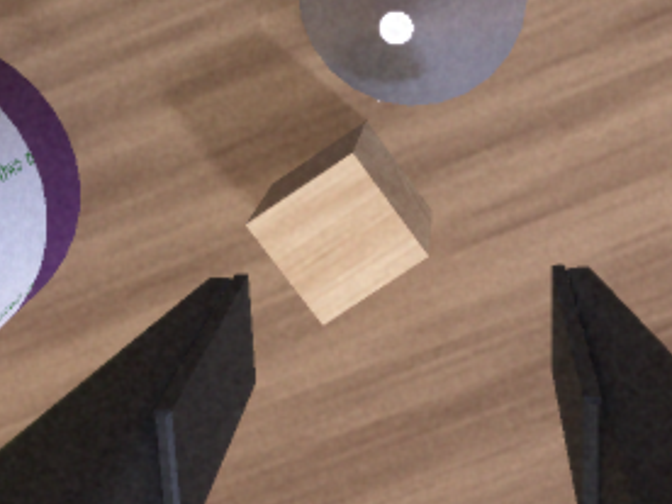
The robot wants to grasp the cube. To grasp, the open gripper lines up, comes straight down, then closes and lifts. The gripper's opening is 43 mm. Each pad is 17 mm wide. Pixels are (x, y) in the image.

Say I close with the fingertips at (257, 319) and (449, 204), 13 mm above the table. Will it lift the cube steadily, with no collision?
Yes.
